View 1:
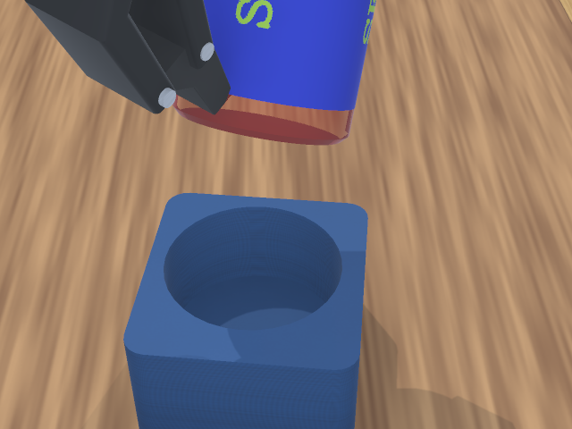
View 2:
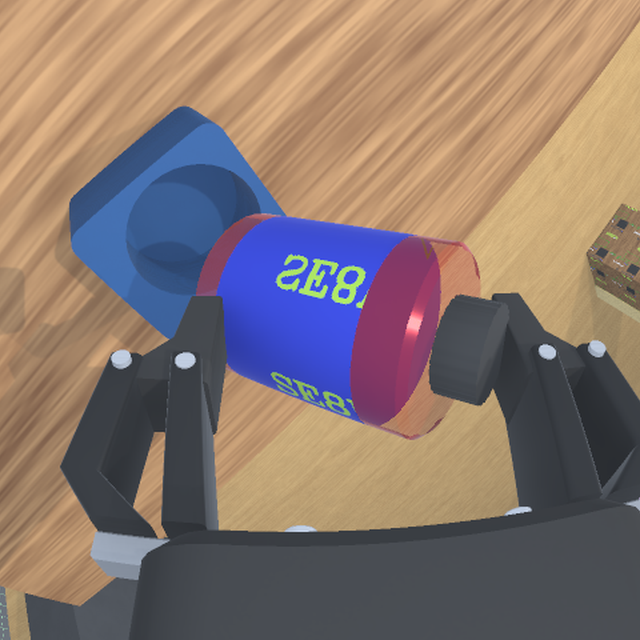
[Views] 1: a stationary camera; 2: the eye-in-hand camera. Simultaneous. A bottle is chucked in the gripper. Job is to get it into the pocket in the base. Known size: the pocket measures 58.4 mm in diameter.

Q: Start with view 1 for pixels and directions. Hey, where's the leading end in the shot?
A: (260, 125)
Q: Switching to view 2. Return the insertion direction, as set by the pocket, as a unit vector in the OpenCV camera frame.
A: [-0.42, -0.39, 0.82]
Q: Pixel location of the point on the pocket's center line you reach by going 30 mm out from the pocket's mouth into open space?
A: (217, 264)
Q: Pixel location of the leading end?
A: (251, 292)
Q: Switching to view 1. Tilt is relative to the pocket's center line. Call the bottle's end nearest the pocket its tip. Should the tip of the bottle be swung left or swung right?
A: It should be swung right.
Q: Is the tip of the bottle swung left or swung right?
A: It's swung left.
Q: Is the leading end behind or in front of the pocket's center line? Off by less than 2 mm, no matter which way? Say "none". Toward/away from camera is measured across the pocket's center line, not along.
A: Behind
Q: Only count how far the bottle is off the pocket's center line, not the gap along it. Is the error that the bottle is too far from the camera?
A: Yes
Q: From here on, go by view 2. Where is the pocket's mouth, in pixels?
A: (196, 232)
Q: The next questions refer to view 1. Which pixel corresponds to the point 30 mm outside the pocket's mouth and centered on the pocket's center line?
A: (250, 192)
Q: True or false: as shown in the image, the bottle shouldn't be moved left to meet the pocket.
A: False
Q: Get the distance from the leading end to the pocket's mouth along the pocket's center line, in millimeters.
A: 53
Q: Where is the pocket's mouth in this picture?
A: (253, 263)
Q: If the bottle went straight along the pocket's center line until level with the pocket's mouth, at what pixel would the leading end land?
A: (263, 256)
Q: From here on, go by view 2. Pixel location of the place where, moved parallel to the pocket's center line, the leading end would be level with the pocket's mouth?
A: (207, 231)
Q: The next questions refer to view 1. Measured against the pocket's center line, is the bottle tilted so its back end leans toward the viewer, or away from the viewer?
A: Away
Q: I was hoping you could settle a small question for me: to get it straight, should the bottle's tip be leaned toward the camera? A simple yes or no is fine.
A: No
